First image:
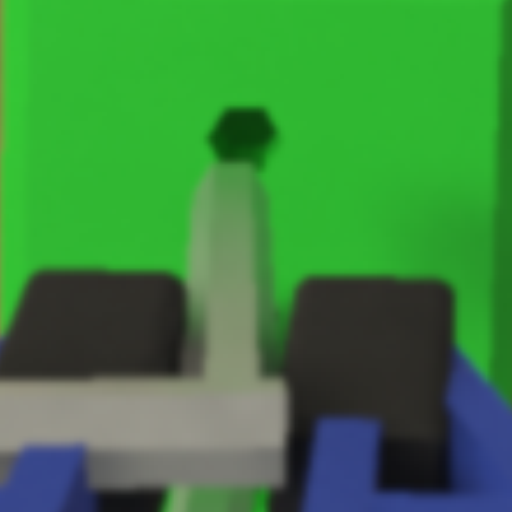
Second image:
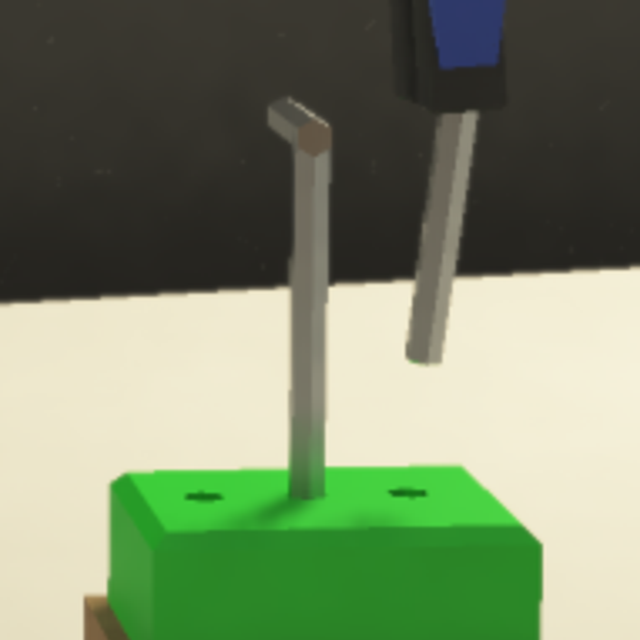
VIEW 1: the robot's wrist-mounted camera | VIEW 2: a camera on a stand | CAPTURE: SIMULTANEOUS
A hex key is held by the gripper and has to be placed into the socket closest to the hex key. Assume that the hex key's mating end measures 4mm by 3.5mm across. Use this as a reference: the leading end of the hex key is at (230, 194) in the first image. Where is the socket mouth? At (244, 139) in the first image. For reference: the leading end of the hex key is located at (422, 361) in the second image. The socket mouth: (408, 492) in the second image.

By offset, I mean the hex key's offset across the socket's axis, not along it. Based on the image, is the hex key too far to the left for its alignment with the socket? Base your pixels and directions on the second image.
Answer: No
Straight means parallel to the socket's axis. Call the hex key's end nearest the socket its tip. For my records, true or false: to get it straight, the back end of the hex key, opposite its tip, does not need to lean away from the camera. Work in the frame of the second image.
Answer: False
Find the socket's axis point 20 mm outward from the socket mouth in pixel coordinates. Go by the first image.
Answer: (223, 255)
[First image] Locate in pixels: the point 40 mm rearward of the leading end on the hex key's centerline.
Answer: (230, 411)
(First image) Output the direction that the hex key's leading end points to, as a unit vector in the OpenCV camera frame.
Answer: [-0.12, -0.02, 0.99]
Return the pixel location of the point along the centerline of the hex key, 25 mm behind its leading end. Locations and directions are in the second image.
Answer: (456, 127)
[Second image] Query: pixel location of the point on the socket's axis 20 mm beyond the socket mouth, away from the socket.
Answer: (411, 304)
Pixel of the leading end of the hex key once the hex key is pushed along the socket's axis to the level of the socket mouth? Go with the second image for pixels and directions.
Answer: (420, 492)
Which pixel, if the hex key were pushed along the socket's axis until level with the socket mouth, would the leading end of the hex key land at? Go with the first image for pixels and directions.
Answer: (245, 118)
